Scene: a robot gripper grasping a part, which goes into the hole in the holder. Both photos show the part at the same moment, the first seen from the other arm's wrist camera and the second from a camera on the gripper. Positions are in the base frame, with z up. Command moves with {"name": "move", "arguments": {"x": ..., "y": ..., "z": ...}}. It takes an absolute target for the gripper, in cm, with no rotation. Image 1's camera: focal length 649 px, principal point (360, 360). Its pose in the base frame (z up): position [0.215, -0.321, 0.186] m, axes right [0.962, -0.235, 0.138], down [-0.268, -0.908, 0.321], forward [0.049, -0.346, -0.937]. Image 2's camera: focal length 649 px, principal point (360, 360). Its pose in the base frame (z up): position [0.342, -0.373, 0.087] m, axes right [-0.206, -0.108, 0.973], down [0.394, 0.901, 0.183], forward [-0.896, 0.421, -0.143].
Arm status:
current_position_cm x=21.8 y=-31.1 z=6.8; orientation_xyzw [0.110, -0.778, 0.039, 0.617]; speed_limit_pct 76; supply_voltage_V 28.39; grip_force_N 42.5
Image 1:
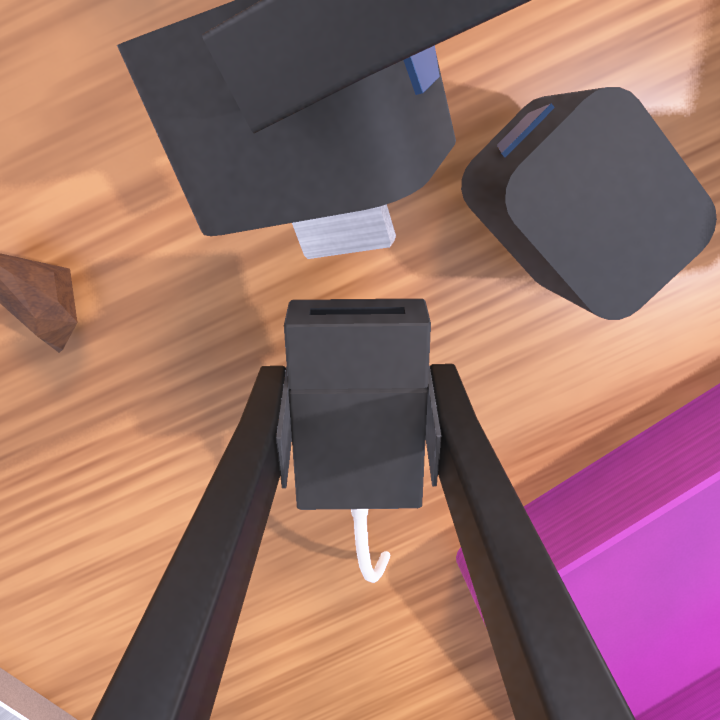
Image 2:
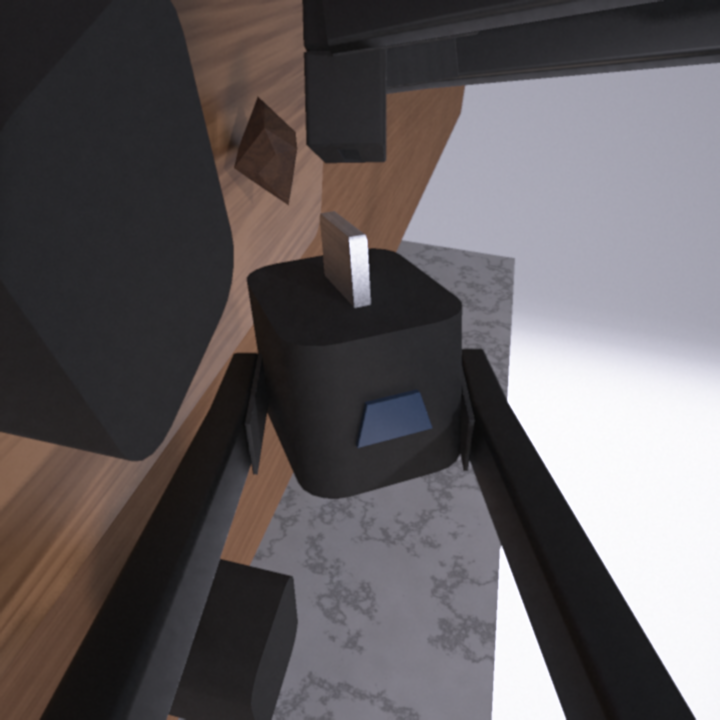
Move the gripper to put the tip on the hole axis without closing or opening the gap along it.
{"name": "move", "arguments": {"x": 21.9, "y": -31.2, "z": 7.0}}
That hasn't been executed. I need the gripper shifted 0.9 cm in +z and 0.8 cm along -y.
{"name": "move", "arguments": {"x": 21.8, "y": -31.9, "z": 7.7}}
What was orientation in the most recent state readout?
[0.110, -0.778, 0.039, 0.617]
